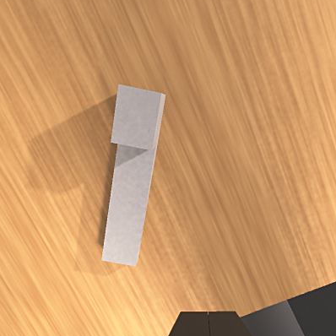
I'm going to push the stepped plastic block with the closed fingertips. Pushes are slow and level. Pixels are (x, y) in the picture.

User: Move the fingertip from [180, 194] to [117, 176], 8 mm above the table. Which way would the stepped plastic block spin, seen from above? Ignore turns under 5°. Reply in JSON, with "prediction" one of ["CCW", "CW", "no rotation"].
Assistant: {"prediction": "CW"}

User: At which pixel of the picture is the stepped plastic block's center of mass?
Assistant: [134, 162]

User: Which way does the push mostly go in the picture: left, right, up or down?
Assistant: left
